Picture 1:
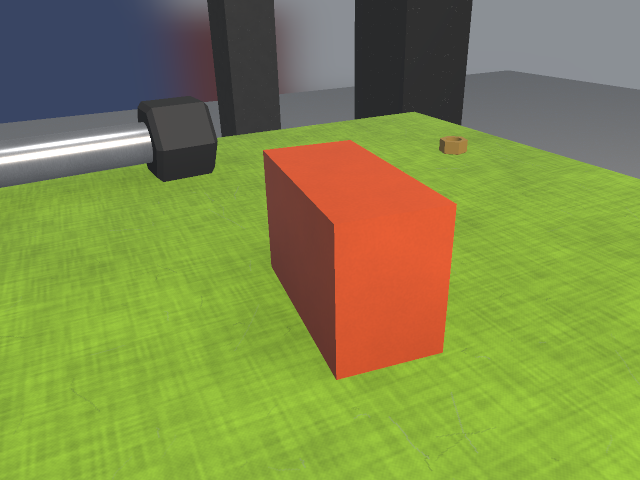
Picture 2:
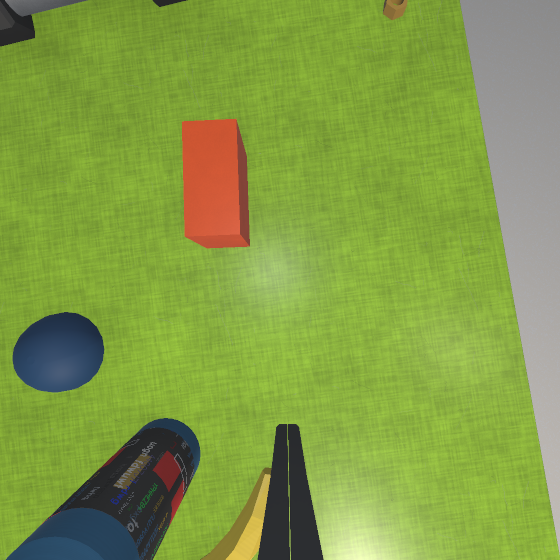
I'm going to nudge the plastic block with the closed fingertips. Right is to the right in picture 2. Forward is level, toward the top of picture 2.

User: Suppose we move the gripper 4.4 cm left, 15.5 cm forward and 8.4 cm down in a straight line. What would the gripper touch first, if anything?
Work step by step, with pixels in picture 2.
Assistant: Path of the gripper's tip: [287, 431] to [219, 124]
Height above the table: 12.5 cm to 4.1 cm
After 16.5 cm, a finger hits the plastic block at [223, 143].
Answer: The plastic block
